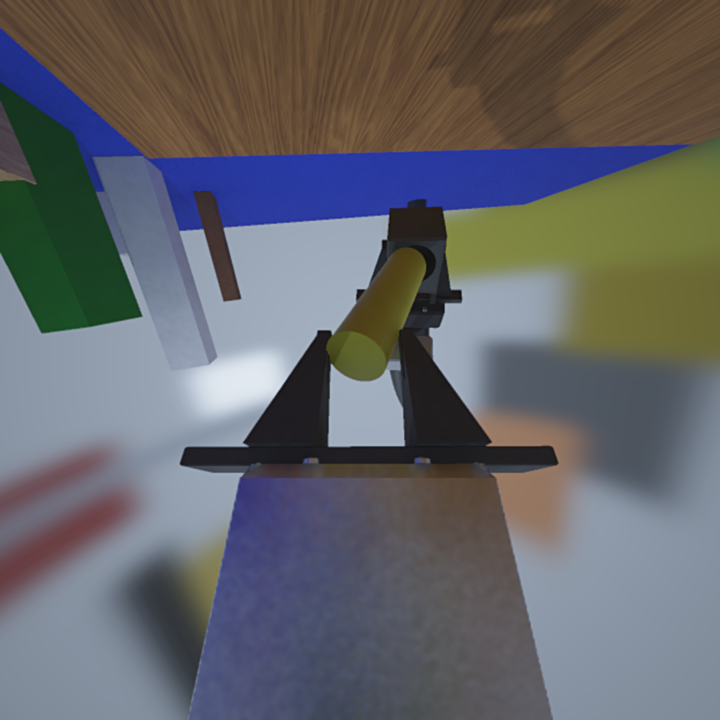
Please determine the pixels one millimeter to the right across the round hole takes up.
1.4

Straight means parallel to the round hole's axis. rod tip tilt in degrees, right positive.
12

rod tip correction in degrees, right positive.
-12

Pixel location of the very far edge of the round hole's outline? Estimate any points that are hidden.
(413, 283)

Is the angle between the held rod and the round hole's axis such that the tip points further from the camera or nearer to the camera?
Further

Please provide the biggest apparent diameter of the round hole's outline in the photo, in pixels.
45

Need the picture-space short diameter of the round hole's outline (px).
38

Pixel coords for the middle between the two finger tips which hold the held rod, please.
(365, 333)

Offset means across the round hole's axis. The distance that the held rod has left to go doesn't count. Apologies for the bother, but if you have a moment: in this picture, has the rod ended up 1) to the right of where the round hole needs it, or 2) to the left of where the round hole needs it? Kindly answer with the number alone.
2

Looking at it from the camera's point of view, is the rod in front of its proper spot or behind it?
front

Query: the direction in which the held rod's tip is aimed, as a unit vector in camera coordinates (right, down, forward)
[0.33, -0.63, 0.70]

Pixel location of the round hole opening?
(413, 265)

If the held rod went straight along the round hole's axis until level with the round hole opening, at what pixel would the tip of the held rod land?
(406, 261)

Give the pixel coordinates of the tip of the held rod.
(406, 267)

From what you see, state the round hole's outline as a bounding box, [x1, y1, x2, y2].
[391, 245, 436, 283]
